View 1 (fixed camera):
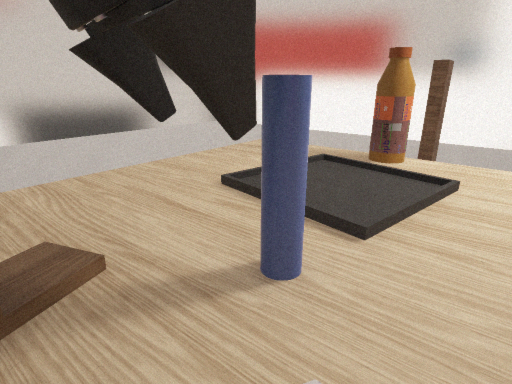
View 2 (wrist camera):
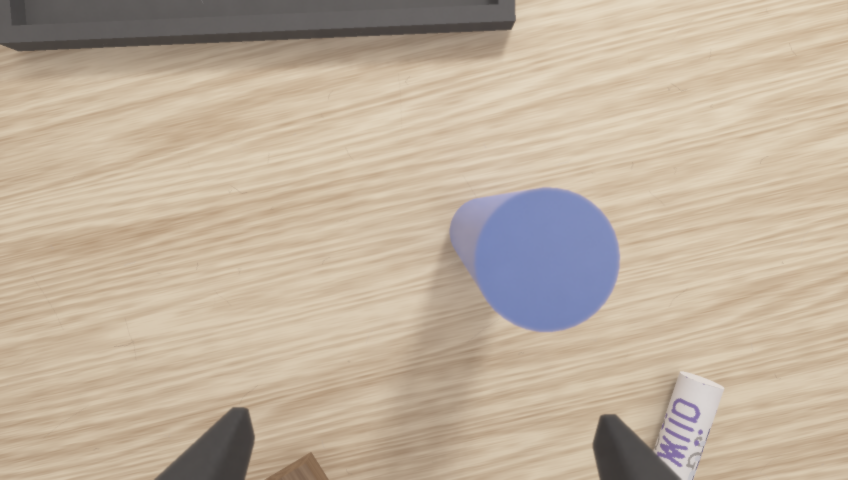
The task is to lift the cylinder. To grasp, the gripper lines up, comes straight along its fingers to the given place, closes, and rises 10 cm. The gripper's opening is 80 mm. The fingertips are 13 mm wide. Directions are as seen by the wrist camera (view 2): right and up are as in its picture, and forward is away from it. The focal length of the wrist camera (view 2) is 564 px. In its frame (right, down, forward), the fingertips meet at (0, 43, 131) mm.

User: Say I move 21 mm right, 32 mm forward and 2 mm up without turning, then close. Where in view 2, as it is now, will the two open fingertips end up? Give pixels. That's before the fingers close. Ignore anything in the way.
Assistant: (358, 379) and (635, 385)

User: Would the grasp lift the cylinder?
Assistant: No

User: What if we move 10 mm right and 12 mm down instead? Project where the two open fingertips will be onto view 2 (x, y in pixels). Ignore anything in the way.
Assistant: (294, 472) and (639, 479)

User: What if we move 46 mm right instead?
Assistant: (449, 422) and (794, 429)
